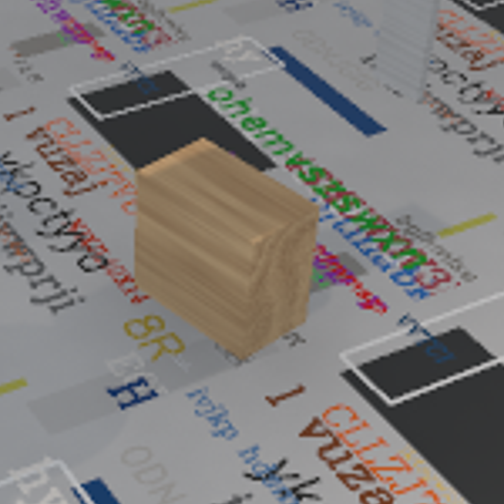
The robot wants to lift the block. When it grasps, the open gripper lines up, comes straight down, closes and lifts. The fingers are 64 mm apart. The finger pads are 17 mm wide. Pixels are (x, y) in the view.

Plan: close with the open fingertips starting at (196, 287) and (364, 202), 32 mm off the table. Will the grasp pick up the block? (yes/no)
yes
